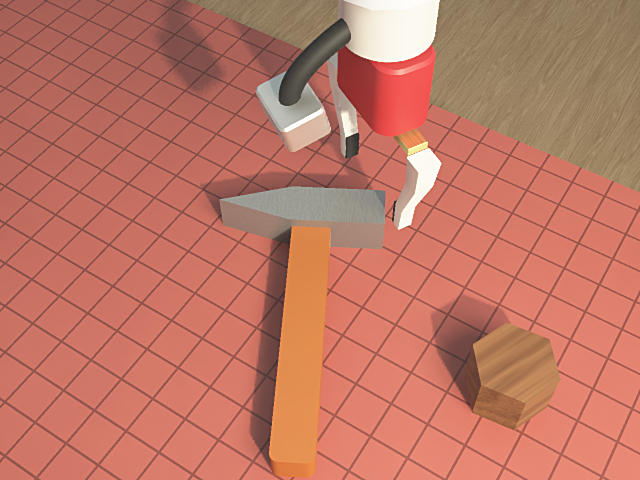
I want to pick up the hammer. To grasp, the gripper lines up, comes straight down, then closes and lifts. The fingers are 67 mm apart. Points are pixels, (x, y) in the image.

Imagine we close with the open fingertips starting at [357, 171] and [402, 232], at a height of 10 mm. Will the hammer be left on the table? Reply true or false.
true
